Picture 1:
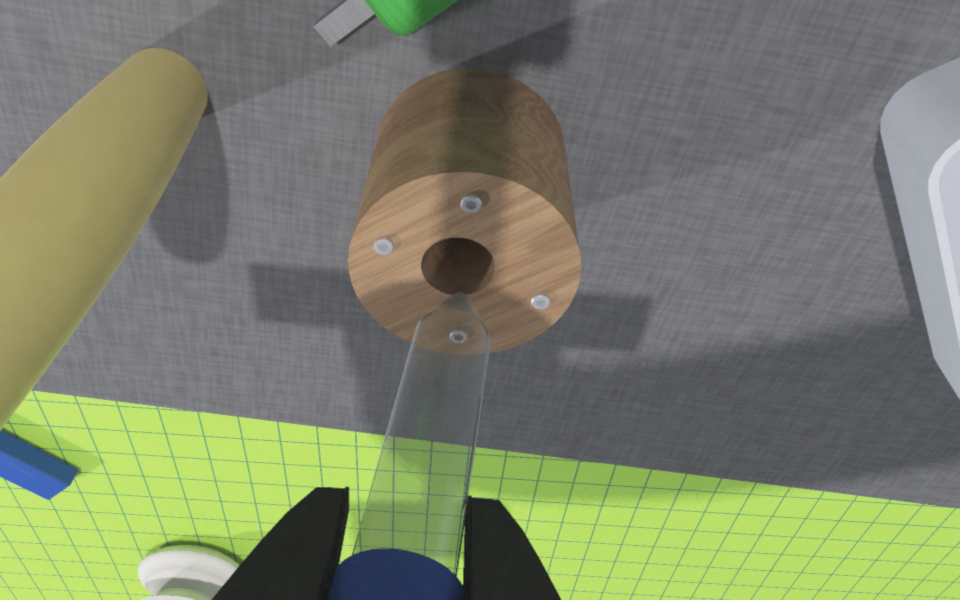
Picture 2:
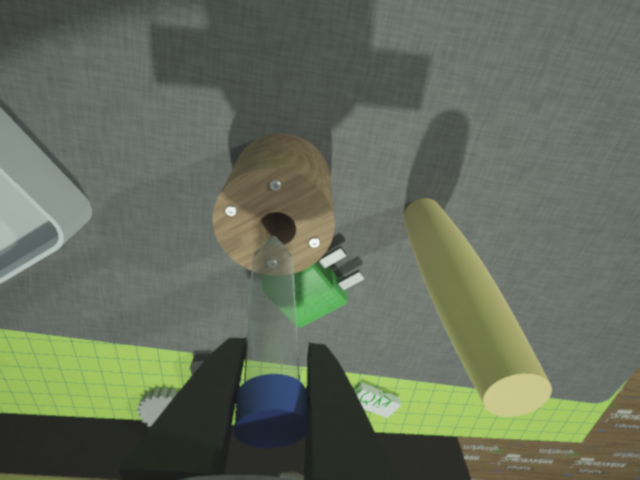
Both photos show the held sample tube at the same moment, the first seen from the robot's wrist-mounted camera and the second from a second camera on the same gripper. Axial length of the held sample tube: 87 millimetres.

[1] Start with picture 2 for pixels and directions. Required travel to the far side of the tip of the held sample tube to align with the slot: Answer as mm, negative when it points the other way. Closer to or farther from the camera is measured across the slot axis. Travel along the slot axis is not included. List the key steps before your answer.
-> Picture 2: tip at [272, 239], slot at [277, 229]
Picture 1: tip at [460, 299], slot at [458, 267]
Let g be the gap along the axis, d the offset away from picture 2's camera, and s the offset to the right in picture 2
s ≈ -1.2 mm
In picture 2 it looks 5.0 mm out along the axis: 0.5 g + 0.87 d + 0.01 s = 5.0
In picture 1 it looks 7.5 mm out along the axis: 0.62 g - 0.77 d - 0.1 s = 7.5
Solving: g = 11.1 mm, d = -0.6 mm
Final answer: +0.6

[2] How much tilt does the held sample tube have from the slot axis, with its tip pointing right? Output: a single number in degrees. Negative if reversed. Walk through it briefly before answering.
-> Tip at [272, 239]
50 mm back along its center line: [272, 325]
If it were straight, that would be at [258, 315]
The difference has a component of 15.0 px right
At about 2.94 px/mm, that's 15.0 / 2.94 = 5.1 mm
Its rear end leans asin(5.1 / 50) = 6° that way, so its tip points left
Final answer: -6

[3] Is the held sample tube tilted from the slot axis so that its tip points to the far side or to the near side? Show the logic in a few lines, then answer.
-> If it were straight, the held sample tube would be seen about 31° from end-on
It's seen about 36° from end-on
Its rear end leans 36 - 31 = 5° to the far side, so its tip points to the near side
Final answer: near side

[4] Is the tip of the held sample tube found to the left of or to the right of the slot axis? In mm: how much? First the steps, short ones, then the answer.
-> Tip at [272, 239], slot at [277, 229]
Gap along the axis ≈ 11.1 mm
Pushed straight in, it lands at [274, 227]
Its miss has a component of 2.6 px left
Scale that way ≈ 2.12 px/mm
Offset = 2.6 / 2.12 = 1.2 mm
Final answer: left, 1.2 mm
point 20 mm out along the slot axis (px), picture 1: [454, 322]
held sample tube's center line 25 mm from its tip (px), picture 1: [446, 368]
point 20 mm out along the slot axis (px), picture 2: [273, 251]
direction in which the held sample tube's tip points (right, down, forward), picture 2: [-0.08, -0.59, 0.80]
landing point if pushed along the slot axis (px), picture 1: [462, 270]

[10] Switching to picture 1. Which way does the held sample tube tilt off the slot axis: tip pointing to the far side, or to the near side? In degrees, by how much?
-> far side, 5°

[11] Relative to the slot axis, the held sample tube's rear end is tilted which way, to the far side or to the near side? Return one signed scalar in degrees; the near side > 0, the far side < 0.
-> +5

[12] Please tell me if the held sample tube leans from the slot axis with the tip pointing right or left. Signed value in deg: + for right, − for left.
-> +5

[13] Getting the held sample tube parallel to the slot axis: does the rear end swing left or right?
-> right
